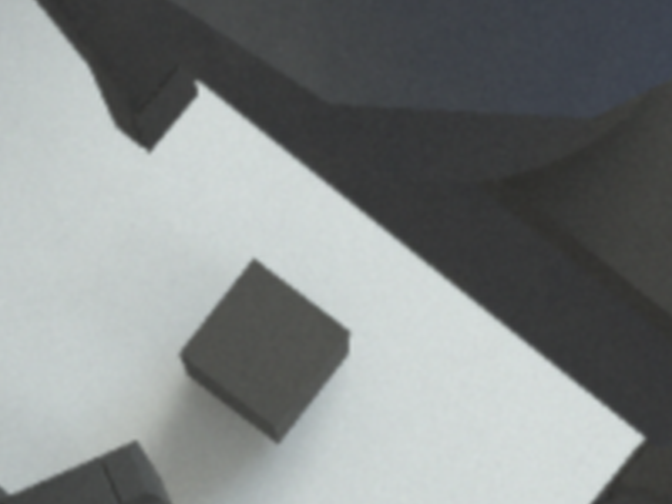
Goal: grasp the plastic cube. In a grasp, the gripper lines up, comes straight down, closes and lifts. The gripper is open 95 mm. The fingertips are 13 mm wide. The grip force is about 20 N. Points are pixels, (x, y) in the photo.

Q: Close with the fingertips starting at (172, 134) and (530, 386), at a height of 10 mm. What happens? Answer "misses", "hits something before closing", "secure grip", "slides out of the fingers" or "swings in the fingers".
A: misses
